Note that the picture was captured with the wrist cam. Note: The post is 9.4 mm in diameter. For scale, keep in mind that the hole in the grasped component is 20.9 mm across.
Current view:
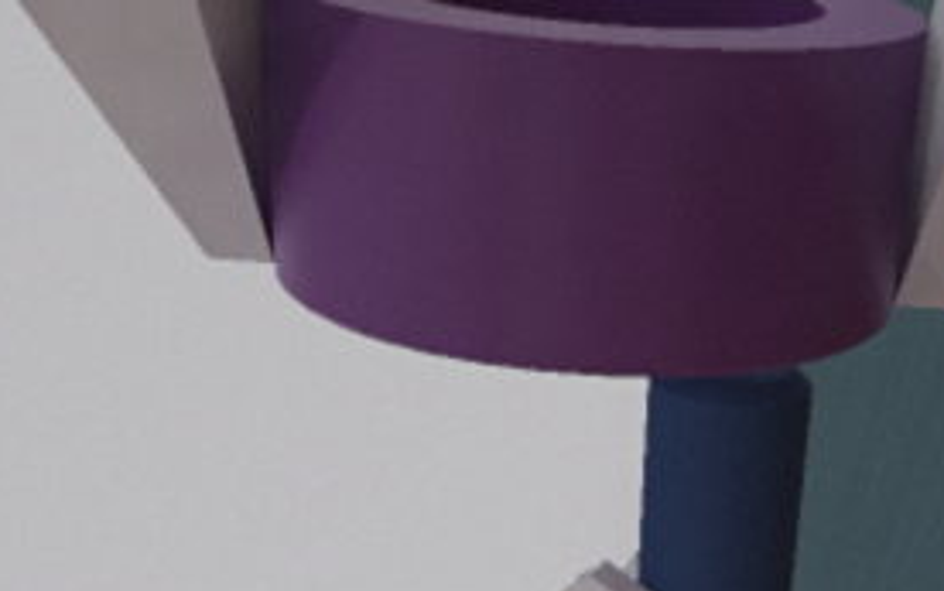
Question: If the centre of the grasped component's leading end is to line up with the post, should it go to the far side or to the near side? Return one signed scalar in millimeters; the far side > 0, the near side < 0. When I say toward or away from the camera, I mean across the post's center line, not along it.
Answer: 11

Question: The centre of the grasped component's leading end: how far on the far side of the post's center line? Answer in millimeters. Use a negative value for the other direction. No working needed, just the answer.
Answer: -11
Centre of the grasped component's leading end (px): [588, 285]
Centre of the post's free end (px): [732, 361]
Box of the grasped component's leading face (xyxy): [276, 213, 890, 379]
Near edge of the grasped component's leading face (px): [570, 376]
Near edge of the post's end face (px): [733, 381]
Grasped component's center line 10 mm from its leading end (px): [595, 61]
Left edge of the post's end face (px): [667, 356]
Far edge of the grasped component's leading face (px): [601, 216]
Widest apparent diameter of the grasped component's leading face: 616 px
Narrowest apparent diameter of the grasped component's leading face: 161 px
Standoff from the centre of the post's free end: 6 mm
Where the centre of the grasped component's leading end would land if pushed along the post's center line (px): [583, 411]
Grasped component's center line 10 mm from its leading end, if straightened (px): [595, 61]
